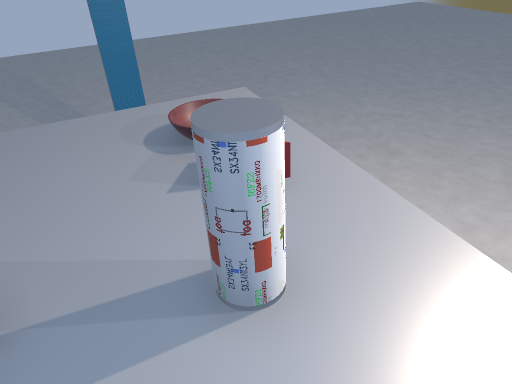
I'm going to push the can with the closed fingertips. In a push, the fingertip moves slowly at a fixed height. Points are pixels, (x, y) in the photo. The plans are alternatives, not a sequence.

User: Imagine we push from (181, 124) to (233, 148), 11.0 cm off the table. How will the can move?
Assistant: It starts to tip over.

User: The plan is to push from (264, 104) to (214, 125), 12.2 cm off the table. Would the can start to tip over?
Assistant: Yes
